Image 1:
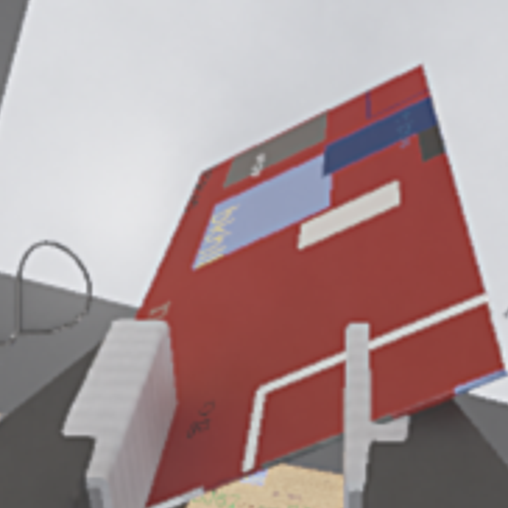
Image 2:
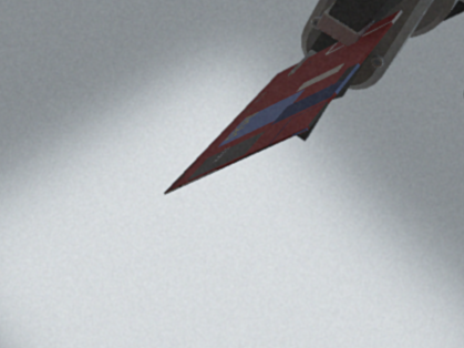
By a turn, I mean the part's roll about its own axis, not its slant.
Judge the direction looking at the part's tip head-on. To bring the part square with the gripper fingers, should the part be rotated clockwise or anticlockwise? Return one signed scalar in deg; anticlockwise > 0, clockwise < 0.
28

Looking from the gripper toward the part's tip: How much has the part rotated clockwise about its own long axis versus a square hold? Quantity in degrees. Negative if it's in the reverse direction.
-28

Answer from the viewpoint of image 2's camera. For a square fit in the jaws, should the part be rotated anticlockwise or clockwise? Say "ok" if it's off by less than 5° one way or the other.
Anticlockwise

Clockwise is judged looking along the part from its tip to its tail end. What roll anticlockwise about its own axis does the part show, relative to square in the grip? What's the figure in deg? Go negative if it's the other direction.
-28
